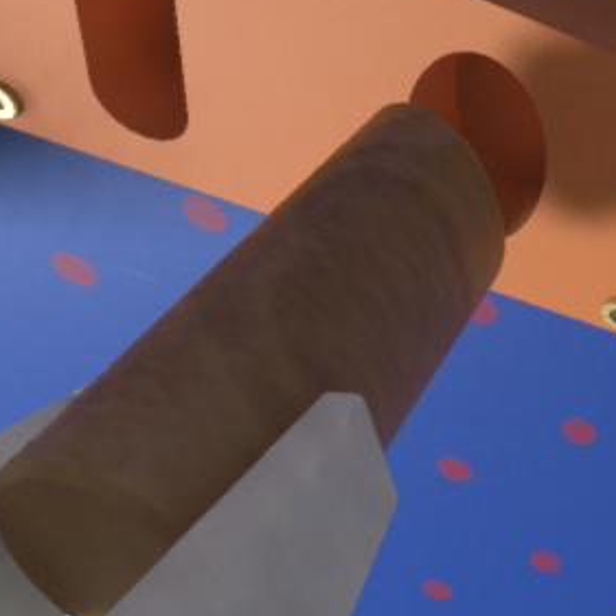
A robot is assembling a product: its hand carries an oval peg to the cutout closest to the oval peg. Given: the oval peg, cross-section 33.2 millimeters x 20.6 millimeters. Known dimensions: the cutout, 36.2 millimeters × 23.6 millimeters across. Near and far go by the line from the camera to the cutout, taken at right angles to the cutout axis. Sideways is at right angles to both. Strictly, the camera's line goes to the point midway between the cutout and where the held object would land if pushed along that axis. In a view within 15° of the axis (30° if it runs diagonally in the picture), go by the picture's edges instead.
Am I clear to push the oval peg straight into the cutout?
Not yet. Roll the oval peg 19° clockwise, as seen from its back end. Then slide it straight in.
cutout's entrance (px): (475, 153)
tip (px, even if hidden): (439, 201)
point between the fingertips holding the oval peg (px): (260, 436)
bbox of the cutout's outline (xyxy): [404, 51, 546, 241]
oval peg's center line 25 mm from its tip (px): (371, 285)
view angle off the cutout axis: 35°
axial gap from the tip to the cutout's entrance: 16.6 mm
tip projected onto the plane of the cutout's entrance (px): (476, 155)
